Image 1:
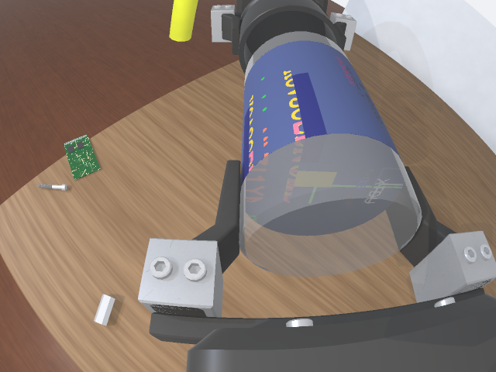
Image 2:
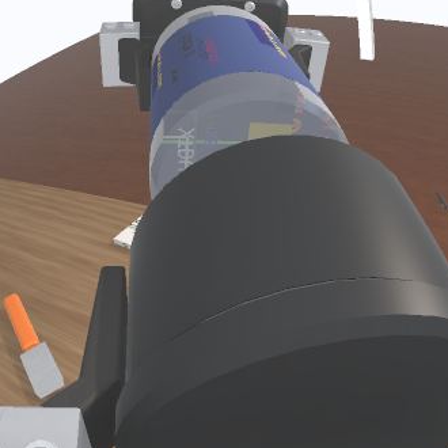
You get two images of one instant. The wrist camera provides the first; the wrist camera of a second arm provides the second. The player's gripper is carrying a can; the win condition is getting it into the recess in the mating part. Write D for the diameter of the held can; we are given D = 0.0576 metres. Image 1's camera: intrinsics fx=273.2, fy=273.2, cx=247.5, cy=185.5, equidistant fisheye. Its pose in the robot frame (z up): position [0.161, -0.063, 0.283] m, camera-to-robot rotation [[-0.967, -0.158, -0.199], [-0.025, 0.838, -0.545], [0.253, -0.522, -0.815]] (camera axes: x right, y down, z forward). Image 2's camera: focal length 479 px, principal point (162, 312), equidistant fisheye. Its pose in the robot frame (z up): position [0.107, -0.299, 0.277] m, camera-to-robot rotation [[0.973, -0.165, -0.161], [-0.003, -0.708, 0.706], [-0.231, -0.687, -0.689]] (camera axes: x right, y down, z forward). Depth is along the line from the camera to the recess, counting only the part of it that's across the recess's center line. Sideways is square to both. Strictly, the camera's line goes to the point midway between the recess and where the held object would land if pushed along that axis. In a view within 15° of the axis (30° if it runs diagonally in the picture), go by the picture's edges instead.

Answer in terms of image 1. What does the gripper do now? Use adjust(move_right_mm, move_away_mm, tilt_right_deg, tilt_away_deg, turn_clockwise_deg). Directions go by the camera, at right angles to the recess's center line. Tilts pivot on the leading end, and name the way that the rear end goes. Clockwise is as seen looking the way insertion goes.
adjust(0.2, -0.4, 0, 0, 0)
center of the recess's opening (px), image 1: (291, 55)
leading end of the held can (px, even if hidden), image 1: (298, 79)
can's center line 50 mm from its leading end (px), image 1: (313, 142)
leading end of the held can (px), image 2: (255, 189)
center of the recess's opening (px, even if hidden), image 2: (277, 263)
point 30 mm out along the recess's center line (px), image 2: (255, 187)
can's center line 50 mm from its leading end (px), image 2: (231, 110)
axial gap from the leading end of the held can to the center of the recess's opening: 30 mm
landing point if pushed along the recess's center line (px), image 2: (276, 265)
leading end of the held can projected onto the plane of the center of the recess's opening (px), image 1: (291, 55)
